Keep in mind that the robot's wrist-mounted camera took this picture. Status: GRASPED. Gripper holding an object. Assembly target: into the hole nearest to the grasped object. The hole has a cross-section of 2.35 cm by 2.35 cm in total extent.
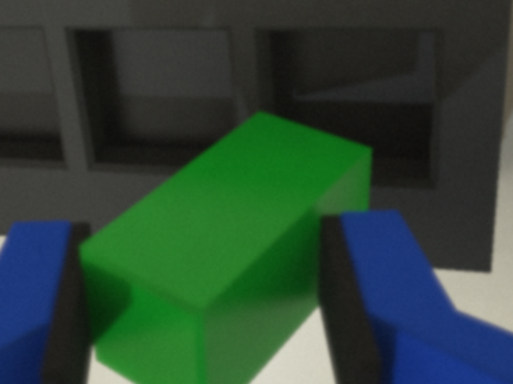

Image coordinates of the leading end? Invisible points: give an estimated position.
(314, 179)

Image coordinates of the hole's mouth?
(347, 109)

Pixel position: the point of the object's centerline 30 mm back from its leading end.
(180, 303)

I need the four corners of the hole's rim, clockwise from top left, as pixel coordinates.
(261, 33), (436, 34), (431, 183), (270, 175)

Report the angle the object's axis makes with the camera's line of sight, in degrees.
45°

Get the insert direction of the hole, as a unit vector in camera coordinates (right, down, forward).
[0.24, -0.43, 0.87]

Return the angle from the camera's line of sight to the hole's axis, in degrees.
28°

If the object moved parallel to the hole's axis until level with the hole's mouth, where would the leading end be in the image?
(320, 151)

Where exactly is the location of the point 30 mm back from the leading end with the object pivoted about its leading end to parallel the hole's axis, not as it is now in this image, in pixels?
(286, 329)

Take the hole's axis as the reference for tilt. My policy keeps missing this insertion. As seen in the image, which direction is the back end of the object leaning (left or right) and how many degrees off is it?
Left, 25 degrees

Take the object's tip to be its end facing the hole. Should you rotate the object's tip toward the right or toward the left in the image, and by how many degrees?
Toward the left, 25°

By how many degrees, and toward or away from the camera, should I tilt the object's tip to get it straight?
5 degrees, away from the camera.

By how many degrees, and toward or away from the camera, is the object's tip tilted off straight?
5 degrees, toward the camera.

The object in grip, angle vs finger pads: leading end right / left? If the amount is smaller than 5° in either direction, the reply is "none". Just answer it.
right

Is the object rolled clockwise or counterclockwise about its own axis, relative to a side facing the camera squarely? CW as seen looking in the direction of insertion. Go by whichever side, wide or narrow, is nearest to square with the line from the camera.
counterclockwise

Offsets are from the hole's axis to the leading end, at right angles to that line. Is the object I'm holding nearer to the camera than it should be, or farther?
It's farther than it should be.

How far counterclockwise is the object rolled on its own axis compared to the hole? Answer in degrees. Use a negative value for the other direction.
-3

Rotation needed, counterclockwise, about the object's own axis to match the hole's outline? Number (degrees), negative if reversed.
3
